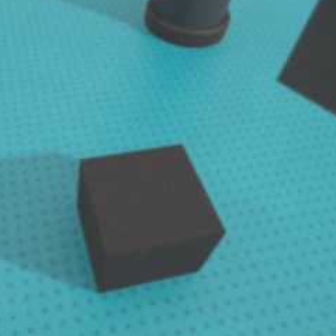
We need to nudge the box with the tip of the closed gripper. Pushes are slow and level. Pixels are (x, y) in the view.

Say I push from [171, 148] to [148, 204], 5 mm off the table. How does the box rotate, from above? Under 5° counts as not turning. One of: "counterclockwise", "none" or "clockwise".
clockwise
